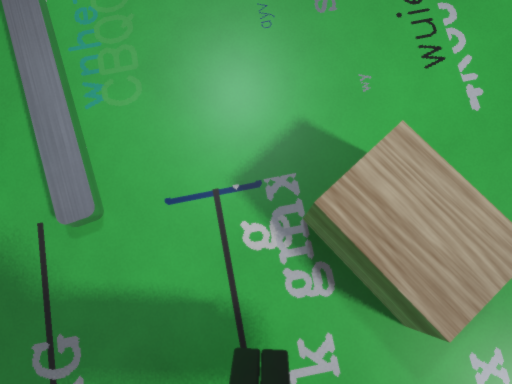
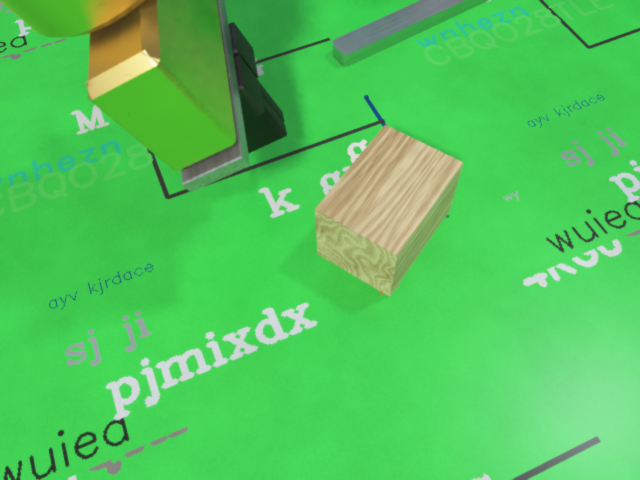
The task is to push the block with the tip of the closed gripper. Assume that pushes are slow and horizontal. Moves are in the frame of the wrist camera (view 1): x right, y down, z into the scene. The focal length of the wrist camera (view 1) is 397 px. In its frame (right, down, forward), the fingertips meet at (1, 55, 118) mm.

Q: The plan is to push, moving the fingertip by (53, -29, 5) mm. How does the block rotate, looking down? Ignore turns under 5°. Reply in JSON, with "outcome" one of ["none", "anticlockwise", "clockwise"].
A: {"outcome": "anticlockwise"}

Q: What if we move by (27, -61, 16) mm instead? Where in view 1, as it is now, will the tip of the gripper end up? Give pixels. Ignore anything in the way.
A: (340, 175)

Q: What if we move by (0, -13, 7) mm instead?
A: (259, 326)
